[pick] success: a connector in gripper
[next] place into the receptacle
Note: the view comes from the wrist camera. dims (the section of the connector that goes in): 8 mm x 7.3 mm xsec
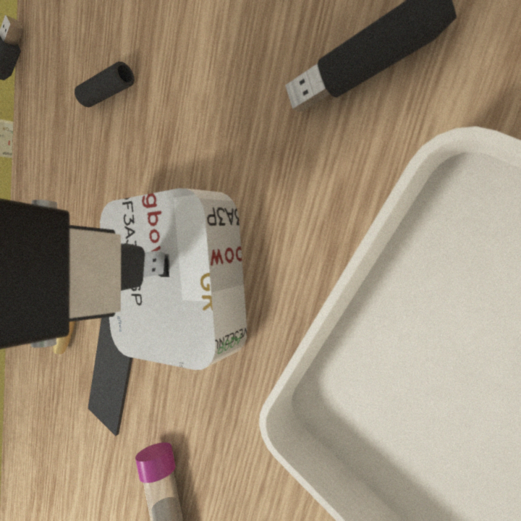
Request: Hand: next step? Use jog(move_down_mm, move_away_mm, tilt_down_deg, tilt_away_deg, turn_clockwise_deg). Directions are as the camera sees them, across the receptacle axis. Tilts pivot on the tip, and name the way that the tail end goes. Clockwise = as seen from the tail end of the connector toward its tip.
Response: jog(2.1, 0.1, -1, 8, -13)
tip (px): (156, 261)
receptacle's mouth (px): (161, 266)
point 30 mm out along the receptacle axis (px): (87, 276)
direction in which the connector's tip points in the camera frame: [0.42, -0.11, 0.90]
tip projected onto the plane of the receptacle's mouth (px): (161, 261)
